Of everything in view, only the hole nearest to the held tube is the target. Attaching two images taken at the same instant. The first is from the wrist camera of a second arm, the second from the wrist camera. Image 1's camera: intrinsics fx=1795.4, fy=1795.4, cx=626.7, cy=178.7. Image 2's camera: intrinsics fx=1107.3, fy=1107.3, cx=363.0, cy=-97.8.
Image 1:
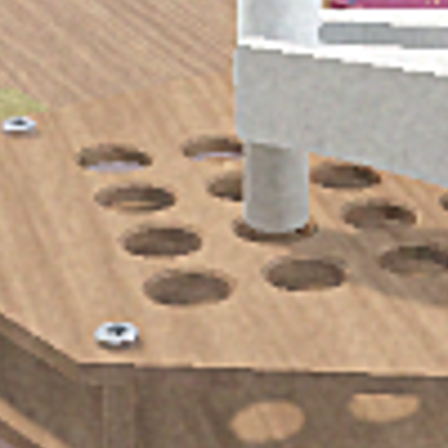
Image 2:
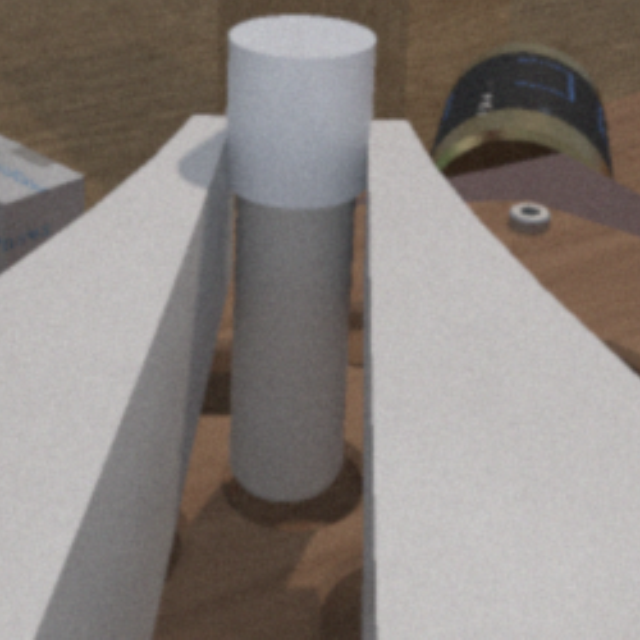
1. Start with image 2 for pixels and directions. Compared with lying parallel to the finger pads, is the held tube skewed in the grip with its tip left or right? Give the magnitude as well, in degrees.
left, 1°
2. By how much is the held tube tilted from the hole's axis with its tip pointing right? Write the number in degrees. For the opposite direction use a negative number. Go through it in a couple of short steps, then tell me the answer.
Tip at (285, 466)
30 mm back along its center line: (297, 174)
If it were straight, that would be at (290, 174)
The difference has a component of 6.5 px right
At about 10.85 px/mm, that's 6.5 / 10.85 = 0.6 mm
Its tail end leans asin(0.6 / 30) = 1° that way, so its tip points left
So: -1
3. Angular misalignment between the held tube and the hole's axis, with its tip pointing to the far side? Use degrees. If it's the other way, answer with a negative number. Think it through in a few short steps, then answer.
Tip at (285, 466)
30 mm back along its center line: (297, 174)
If it were straight, that would be at (290, 174)
The difference has a component of 0.1 px to the near side
At about 4.47 px/mm, that's 0.1 / 4.47 = 0.0 mm
Its tail end leans asin(0.0 / 30) = 0° that way
So: 0
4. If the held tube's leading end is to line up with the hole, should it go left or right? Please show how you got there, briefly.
Tip at (285, 466), hole at (296, 476)
Gap along the axis ≈ 1.5 mm
Pushed straight in, it lands at (285, 480)
Its miss has a component of 11.2 px left
Scale that way ≈ 10.28 px/mm
Offset = 11.2 / 10.28 = 1.1 mm
So: right
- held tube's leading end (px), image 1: (276, 221)
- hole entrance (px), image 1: (274, 226)
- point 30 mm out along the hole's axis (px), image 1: (275, 59)
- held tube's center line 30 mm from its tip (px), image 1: (277, 51)
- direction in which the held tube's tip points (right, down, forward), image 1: [-0.08, 0.93, 0.36]
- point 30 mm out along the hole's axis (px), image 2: (302, 187)
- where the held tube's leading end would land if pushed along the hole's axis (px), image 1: (276, 229)
